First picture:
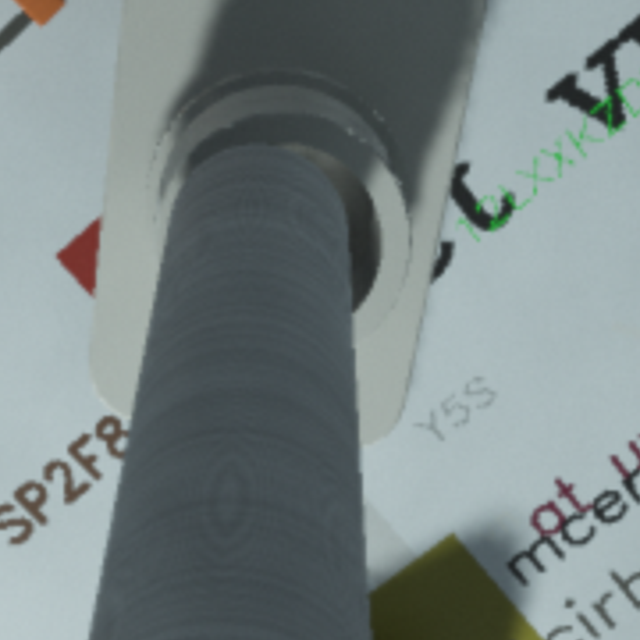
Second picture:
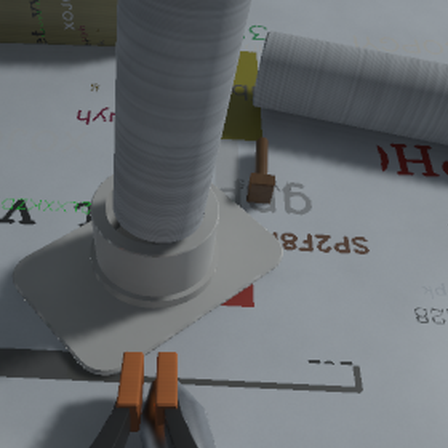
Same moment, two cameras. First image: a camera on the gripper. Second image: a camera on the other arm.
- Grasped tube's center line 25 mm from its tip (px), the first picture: [254, 296]
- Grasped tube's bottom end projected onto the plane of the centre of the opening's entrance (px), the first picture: [257, 228]
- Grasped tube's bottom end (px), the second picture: [158, 208]

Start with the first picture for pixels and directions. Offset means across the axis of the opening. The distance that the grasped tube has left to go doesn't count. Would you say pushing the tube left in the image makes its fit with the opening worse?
Yes
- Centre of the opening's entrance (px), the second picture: [155, 206]
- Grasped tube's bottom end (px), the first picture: [258, 236]
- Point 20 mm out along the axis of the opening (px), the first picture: [288, 286]
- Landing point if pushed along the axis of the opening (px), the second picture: [158, 218]

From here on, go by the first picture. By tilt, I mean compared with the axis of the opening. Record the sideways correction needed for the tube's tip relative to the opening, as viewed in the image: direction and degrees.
Left, 3°
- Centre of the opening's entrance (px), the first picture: [283, 247]
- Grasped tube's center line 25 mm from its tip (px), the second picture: [167, 136]
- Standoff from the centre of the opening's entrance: 4 mm

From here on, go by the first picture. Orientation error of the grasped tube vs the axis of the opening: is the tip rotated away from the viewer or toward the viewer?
Toward

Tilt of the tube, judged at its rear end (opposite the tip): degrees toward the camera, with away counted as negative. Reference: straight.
-3°
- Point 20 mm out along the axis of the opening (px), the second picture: [155, 153]

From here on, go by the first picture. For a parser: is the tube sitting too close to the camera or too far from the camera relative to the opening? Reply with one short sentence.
It is too close to the camera.

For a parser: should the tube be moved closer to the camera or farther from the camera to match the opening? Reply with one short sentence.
It should be moved farther from the camera.

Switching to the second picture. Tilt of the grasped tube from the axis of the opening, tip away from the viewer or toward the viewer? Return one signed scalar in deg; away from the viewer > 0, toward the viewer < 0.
-1

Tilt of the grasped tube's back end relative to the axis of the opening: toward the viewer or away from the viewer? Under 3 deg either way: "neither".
neither
